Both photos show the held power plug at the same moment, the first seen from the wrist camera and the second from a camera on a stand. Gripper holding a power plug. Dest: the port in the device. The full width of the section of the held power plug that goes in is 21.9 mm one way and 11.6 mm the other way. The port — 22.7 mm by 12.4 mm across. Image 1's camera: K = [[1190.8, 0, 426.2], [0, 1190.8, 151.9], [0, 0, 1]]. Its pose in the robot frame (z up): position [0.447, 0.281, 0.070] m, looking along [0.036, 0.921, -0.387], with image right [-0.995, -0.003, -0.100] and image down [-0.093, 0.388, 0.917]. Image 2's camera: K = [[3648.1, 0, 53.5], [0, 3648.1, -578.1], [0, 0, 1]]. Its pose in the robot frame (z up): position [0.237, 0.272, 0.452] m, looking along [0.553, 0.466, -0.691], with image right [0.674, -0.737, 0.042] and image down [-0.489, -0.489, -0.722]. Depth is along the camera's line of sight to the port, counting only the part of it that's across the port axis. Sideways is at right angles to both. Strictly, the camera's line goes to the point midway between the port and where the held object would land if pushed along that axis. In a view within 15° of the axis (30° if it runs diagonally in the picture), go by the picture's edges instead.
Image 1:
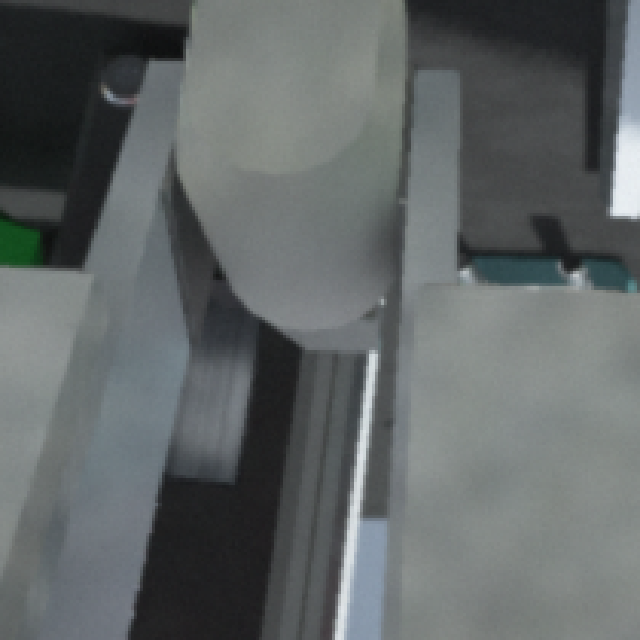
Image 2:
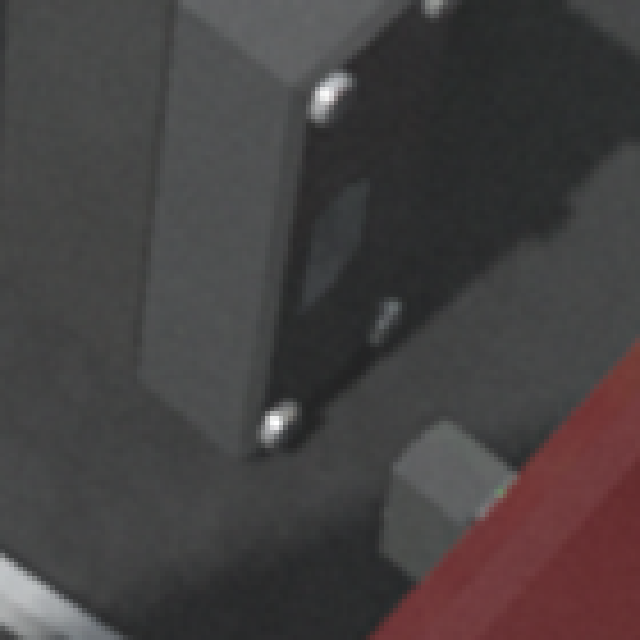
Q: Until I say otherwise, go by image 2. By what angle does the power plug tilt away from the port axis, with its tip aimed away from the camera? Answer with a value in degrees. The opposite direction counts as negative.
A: 0

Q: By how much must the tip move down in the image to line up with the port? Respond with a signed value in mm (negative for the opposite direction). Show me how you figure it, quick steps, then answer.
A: Tip at (413,477), port at (336,239)
Gap along the axis ≈ 26.6 mm
Pushed straight in, it lands at (254,351)
Its miss has a component of 139.1 px down in the image
Scale that way ≈ 7.69 px/mm
Offset = 139.1 / 7.69 = 18.1 mm
So: -18.1

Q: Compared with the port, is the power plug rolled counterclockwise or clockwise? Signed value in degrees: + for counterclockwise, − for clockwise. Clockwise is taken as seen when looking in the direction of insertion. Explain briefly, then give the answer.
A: Across its tip, its midline runs from (384,508) to (441,447)
Matched to the port, that would run from (384,507) to (441,449)
So it's rolled about 4° counterclockwise
So: 4

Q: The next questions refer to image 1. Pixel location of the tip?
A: (326,238)

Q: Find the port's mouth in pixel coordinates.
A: (196,375)

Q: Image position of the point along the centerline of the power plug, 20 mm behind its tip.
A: (309,158)

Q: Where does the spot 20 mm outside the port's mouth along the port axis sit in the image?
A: (161,331)

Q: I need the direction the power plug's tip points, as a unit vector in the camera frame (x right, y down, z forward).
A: [-0.01, 0.39, 0.92]

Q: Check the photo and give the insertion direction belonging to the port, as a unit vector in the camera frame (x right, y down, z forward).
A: [0.00, 0.39, 0.92]

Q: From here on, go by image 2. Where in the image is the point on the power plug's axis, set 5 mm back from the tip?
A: (443,502)

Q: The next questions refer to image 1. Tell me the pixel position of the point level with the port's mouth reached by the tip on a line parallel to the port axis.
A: (343,311)
